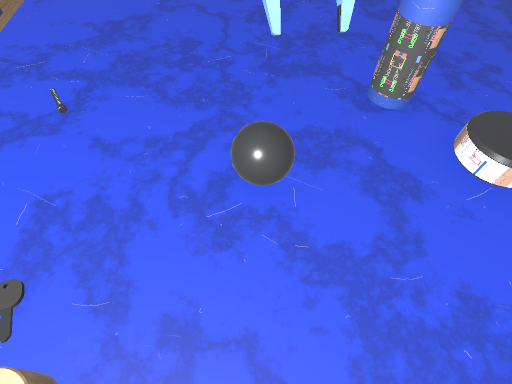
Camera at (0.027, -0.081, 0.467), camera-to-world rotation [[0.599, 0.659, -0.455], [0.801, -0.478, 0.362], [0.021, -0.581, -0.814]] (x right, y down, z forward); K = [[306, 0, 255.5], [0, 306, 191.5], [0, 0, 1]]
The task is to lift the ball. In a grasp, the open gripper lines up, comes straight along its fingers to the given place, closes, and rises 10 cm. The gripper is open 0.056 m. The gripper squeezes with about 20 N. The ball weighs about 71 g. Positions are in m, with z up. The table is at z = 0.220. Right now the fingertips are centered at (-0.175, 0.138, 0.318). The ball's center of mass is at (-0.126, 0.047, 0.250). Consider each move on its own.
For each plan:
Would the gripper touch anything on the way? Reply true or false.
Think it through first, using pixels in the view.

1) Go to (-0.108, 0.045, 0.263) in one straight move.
Path of the gripper's tip: (309, 33) to (273, 157)
Height above the table: 0.098 m to 0.043 m
After 0.093 m, a finger hits the ball at (252, 123).
Answer: true

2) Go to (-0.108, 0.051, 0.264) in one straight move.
Path of the gripper's tip: (309, 33) to (278, 153)
Height above the table: 0.098 m to 0.044 m
After 0.091 m, a finger hits the ball at (255, 122).
Answer: true
